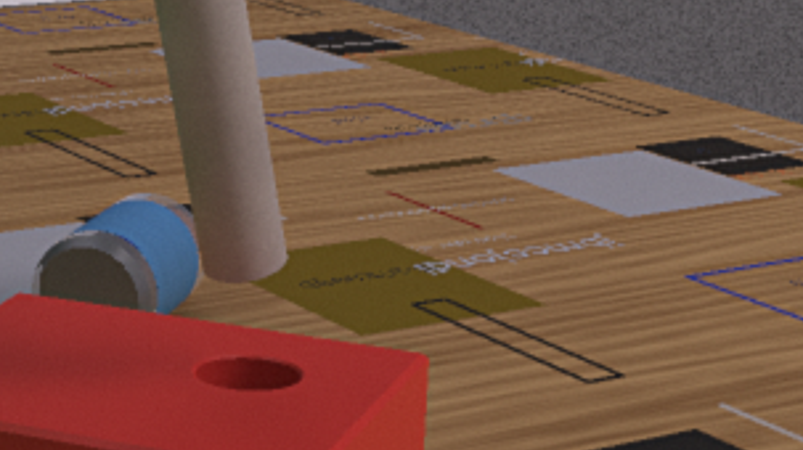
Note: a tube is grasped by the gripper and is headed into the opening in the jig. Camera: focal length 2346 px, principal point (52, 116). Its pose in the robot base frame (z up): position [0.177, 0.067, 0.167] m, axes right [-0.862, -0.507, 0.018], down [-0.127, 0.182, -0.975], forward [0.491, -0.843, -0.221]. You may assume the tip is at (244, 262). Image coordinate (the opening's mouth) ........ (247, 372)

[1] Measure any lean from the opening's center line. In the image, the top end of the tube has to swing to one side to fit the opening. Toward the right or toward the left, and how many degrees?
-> Toward the right, 11°
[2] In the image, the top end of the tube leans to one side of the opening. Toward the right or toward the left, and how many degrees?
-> Toward the left, 11°
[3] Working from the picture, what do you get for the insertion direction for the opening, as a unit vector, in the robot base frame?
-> [0.00, 0.00, -1.00]
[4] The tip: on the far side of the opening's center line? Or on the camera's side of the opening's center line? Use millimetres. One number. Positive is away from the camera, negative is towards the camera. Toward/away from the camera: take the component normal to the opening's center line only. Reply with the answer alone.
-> -6.1
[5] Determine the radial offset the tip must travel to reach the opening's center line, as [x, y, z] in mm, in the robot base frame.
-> [1.5, -6.0, 0.0]
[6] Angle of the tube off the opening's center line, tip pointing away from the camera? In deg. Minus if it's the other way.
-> 12
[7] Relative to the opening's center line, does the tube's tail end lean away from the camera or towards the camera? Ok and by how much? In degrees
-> Towards, 12°
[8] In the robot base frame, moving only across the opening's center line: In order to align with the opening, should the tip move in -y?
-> Yes
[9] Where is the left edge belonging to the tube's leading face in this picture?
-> (202, 267)
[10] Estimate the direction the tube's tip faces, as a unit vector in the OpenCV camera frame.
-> [0.18, 0.90, 0.39]
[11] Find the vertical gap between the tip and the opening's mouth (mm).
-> 20.7 mm
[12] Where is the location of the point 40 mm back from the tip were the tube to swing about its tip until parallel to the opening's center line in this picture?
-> (253, 18)
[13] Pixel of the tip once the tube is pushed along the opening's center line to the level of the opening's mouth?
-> (240, 383)
